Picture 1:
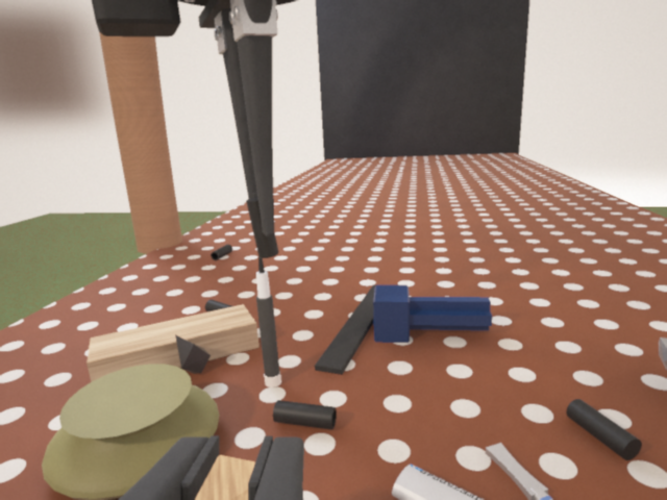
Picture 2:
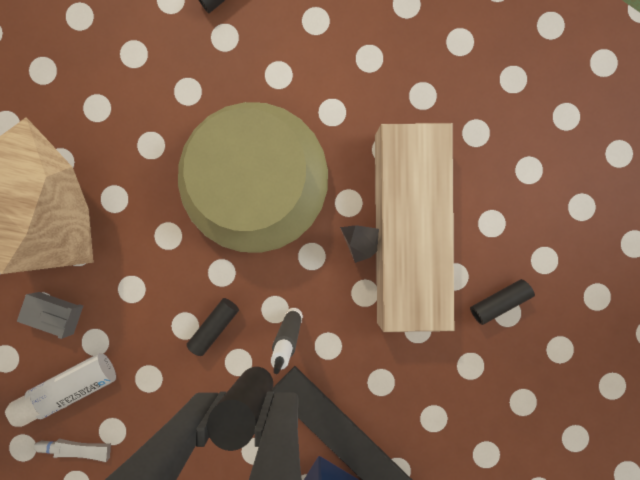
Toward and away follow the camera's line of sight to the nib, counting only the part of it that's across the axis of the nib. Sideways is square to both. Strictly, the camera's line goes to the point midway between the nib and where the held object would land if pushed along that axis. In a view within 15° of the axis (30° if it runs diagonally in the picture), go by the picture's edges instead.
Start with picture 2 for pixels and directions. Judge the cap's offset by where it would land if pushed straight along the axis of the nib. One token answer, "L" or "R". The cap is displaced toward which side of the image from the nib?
L

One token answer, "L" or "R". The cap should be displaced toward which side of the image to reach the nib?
R

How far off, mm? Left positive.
4 mm

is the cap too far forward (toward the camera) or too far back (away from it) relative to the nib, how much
too far back, 5 mm

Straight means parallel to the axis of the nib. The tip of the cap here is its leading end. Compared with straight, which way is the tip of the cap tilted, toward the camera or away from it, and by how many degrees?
Away from the camera, 6°

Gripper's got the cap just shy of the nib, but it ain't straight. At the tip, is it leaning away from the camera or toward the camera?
Away

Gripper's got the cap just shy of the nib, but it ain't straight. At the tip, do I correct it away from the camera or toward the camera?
Toward

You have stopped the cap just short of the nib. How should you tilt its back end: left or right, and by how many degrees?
Right, 3°
